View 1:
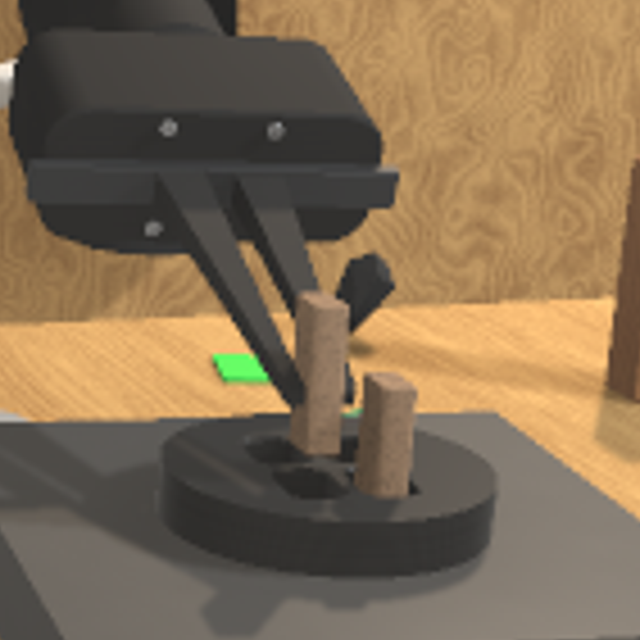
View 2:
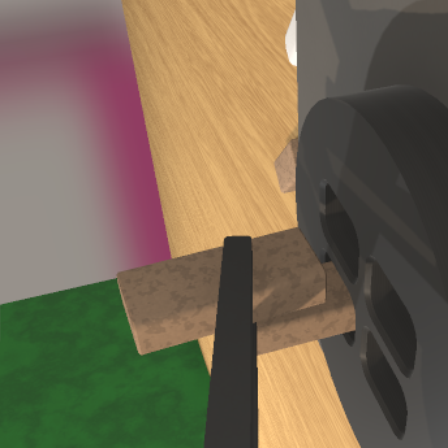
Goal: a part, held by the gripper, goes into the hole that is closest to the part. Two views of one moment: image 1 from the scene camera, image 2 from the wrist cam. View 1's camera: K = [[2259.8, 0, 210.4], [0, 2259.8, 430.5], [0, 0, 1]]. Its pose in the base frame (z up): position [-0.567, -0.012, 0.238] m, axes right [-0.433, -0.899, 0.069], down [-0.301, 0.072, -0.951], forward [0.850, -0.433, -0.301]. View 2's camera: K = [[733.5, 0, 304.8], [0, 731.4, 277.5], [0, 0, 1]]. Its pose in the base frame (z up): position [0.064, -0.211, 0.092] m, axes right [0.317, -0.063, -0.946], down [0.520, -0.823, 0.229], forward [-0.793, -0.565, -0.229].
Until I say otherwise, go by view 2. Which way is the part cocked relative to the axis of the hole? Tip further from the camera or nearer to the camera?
Further
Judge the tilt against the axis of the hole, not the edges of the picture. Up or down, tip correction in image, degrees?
Down 1.6°
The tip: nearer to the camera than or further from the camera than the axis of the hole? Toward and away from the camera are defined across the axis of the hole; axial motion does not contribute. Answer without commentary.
Nearer
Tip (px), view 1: x=314, y=447
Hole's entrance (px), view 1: x=309, y=483
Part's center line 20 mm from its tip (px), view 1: x=318, y=375
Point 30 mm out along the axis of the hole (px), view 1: x=318, y=375
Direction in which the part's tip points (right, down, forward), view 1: [-0.04, 0.97, 0.26]
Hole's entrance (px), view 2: x=338, y=231
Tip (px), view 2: x=312, y=263
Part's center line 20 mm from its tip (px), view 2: x=224, y=287
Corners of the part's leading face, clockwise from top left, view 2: x=298, y=226, x=327, y=272, x=326, y=302, x=298, y=255
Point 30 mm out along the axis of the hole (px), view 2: x=206, y=260
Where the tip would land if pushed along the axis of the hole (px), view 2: x=346, y=255
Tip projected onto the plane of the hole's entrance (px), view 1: x=311, y=476
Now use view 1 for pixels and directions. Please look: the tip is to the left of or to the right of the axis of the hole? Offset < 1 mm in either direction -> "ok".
ok
